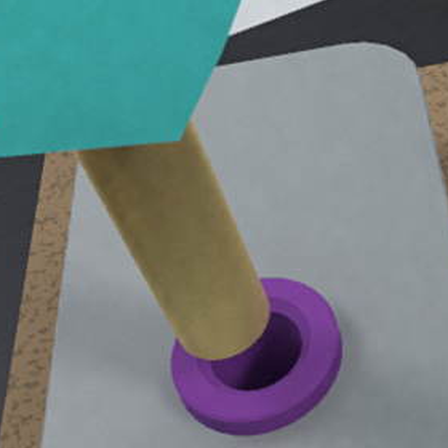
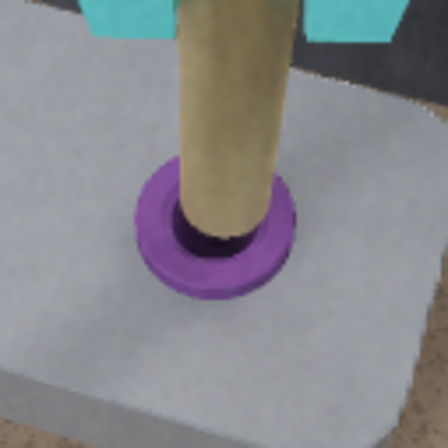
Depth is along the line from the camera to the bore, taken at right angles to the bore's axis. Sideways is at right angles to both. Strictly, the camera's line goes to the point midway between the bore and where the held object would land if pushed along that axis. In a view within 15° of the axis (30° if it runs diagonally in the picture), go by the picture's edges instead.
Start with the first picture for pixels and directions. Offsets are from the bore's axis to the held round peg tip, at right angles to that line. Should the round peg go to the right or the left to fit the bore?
It should go to the right.

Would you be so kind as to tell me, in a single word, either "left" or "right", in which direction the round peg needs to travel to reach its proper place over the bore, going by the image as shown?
right

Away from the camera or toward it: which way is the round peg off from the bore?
toward

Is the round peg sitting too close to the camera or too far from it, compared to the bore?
Too close

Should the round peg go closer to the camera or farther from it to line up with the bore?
Farther

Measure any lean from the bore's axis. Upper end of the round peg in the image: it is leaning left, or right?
left

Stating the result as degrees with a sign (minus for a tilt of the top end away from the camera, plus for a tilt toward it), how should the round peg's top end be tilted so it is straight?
-1.8°

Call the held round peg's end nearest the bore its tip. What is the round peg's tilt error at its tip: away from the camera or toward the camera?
The tip is off by 1.8° away from the camera.
